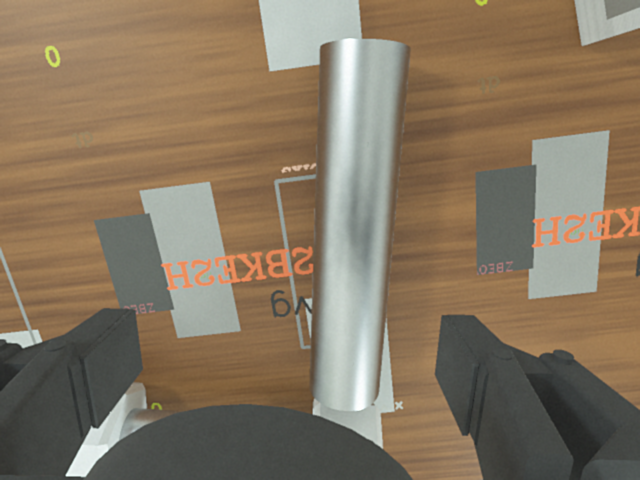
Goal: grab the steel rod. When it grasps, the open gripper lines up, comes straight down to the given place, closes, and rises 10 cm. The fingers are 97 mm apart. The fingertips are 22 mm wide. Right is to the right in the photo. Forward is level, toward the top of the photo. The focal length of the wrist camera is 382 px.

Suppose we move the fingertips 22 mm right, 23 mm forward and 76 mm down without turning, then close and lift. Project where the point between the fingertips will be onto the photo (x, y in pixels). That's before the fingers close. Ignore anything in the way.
(345, 220)

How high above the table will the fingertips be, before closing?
8 mm

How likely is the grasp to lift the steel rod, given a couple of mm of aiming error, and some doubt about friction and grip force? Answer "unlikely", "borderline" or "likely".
likely
